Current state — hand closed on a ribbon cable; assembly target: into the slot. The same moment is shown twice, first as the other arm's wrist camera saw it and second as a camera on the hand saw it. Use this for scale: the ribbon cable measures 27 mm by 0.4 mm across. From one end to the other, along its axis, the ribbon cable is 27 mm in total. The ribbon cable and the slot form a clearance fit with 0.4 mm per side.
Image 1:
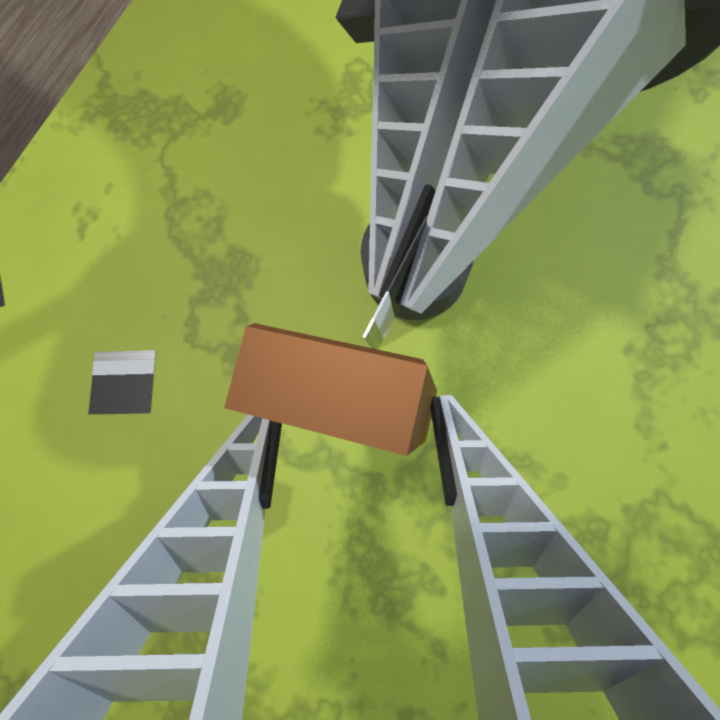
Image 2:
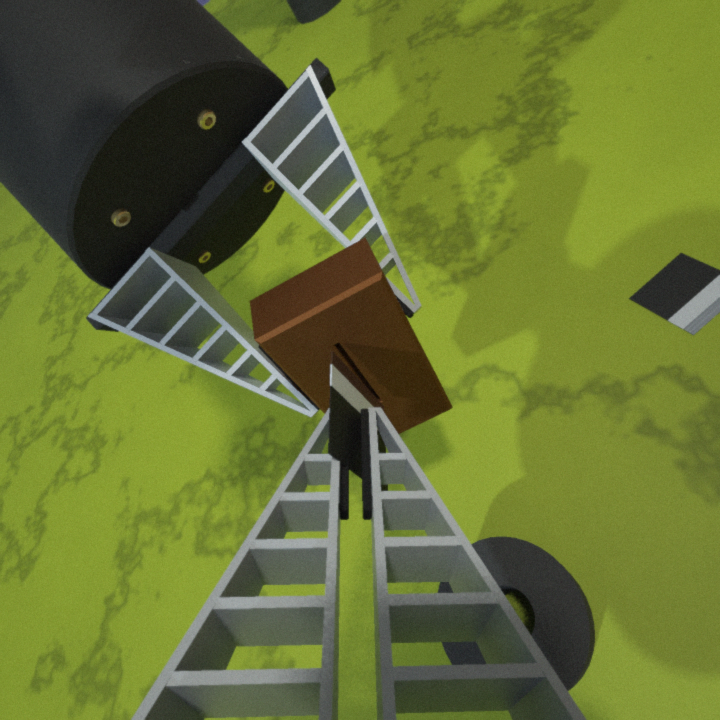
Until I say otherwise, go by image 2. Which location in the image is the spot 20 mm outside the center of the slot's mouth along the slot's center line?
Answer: [380, 436]
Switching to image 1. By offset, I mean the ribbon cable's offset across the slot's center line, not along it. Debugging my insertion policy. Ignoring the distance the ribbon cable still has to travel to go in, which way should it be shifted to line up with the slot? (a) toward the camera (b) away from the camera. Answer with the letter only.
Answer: b
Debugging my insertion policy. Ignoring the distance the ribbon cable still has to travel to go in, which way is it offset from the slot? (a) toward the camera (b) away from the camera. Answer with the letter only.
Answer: a
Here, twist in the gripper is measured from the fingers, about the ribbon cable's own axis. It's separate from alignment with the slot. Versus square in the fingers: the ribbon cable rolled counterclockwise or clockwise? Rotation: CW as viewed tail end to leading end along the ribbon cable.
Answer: counterclockwise
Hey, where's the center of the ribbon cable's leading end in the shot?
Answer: [370, 345]
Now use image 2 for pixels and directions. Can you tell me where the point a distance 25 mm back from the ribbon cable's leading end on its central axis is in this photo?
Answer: [360, 471]
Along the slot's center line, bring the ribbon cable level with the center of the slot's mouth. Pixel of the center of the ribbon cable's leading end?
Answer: [356, 371]
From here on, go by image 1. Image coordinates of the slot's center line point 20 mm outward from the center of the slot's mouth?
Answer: [388, 277]
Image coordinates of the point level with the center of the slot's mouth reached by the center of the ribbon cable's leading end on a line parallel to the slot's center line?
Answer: [367, 360]
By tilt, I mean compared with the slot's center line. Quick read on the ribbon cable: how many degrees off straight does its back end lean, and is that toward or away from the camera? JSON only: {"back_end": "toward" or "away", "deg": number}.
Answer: {"back_end": "toward", "deg": 3}
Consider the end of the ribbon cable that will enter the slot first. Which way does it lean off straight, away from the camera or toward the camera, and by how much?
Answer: Away from the camera, 3°
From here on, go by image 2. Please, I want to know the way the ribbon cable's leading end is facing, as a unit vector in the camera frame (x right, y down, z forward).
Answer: [-0.02, -0.78, 0.63]
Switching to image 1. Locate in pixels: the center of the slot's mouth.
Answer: [367, 361]
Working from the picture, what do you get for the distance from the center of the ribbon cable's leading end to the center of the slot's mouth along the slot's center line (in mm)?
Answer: 3 mm
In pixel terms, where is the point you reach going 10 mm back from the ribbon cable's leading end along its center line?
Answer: [391, 306]
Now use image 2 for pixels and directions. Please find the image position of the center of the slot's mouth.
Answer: [360, 375]
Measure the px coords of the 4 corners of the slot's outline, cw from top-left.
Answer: [334, 345], [339, 343], [381, 401], [377, 403]
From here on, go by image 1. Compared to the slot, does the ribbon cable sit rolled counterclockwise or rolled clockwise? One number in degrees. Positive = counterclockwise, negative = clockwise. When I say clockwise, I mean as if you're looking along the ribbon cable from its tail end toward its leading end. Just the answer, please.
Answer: 5
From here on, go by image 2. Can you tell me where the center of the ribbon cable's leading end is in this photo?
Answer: [359, 380]
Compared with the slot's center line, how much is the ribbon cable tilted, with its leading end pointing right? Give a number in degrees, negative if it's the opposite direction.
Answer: 14
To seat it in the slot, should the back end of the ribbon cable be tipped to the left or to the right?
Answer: right
